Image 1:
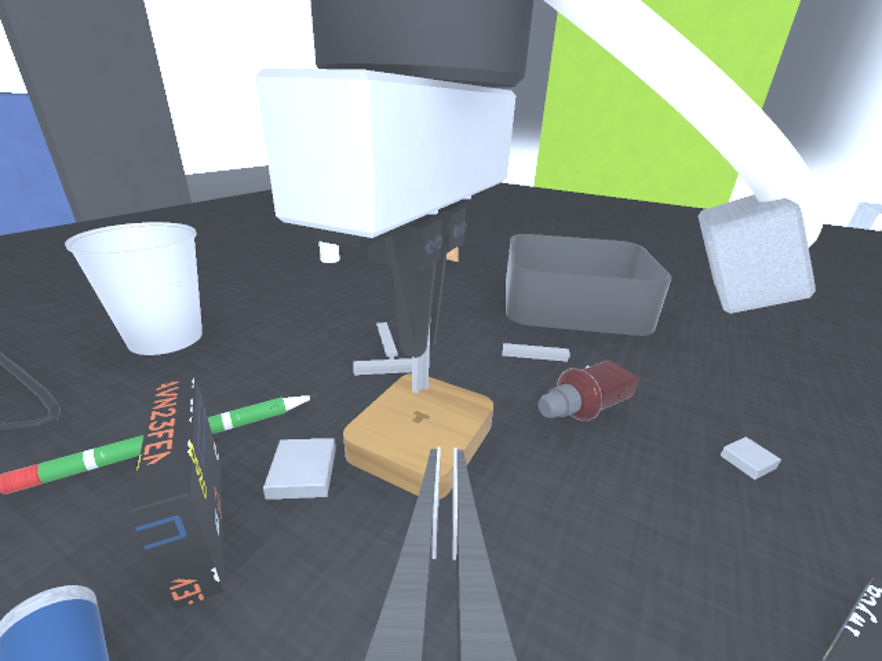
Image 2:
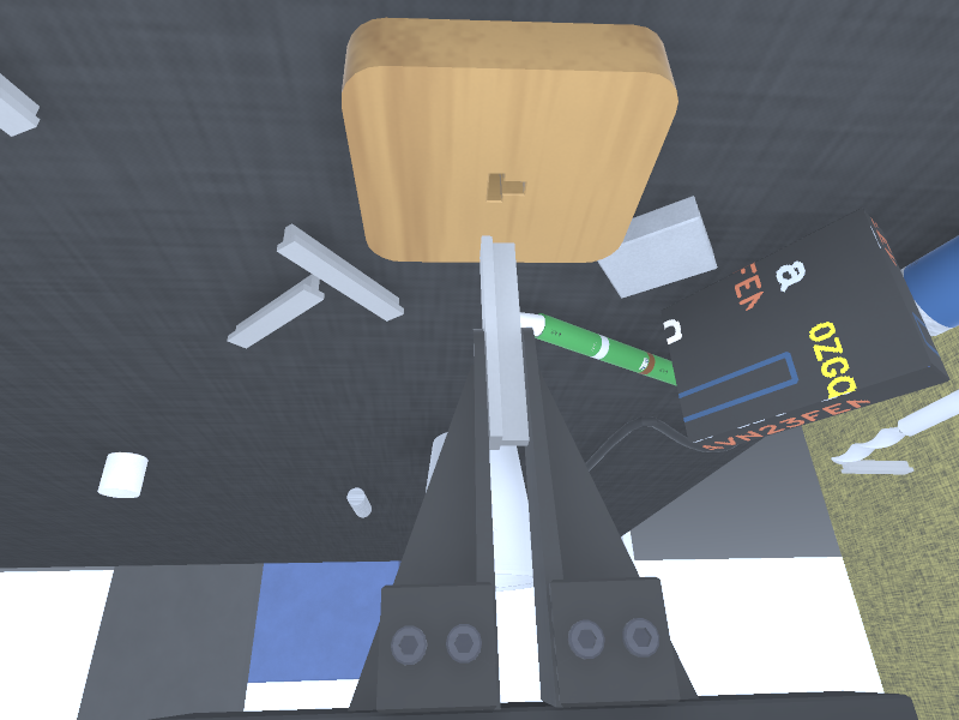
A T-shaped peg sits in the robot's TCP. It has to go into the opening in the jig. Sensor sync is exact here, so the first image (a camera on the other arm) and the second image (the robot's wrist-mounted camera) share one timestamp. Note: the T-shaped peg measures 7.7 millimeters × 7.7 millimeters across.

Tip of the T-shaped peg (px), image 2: [497, 247]
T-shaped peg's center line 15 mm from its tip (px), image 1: [418, 364]
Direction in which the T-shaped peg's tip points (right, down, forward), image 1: [-0.04, 0.88, 0.48]
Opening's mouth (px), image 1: [419, 417]
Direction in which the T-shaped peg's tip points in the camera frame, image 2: [-0.03, -0.88, 0.47]
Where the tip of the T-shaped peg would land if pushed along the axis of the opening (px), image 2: [494, 195]
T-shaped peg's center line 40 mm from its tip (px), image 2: [506, 406]
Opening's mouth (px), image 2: [506, 188]
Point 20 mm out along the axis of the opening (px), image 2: [511, 254]
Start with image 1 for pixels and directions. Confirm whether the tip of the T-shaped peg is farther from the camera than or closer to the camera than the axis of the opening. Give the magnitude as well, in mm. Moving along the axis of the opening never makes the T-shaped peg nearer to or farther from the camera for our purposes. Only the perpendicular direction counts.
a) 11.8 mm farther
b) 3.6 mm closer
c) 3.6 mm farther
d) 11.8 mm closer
c
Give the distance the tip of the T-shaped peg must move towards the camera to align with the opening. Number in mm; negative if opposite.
+3.6
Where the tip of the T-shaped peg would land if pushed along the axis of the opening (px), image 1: [417, 412]
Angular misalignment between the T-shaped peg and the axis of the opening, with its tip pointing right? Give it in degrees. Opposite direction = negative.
0
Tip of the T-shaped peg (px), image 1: [418, 389]
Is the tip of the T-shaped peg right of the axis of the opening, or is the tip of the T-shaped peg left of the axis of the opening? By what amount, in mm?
Left, 0.7 mm
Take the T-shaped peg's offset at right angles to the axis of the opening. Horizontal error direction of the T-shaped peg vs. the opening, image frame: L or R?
L
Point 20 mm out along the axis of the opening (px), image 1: [419, 386]
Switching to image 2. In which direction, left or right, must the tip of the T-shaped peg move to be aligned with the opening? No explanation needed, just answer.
Right
